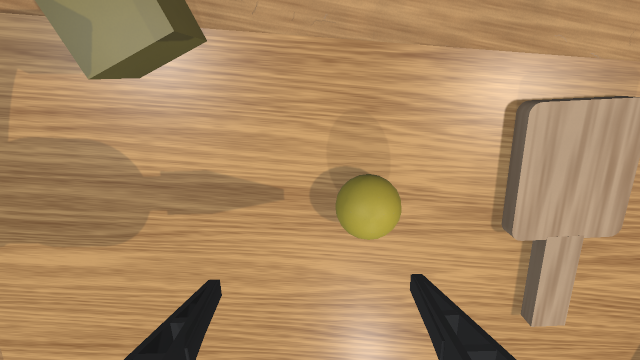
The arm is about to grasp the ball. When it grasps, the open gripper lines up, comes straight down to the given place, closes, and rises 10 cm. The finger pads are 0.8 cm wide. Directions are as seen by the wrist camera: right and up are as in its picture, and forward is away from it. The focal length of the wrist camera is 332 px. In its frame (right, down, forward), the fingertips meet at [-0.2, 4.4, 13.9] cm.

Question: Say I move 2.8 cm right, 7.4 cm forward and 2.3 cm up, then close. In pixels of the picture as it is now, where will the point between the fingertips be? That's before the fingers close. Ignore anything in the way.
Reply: [361, 211]

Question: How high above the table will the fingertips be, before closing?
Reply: 2.6 cm

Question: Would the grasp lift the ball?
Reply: Yes.

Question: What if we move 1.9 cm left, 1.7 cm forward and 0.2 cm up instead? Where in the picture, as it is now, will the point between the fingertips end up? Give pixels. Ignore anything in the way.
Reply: [275, 269]

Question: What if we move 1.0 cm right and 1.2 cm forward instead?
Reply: [338, 276]

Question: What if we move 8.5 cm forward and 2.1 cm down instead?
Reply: [317, 276]

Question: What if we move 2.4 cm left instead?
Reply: [258, 284]

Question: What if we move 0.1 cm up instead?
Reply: [315, 282]

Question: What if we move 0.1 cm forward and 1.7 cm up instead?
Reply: [315, 243]

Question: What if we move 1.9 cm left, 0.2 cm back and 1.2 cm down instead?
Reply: [268, 315]

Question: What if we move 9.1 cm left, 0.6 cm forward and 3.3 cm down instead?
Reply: [106, 357]
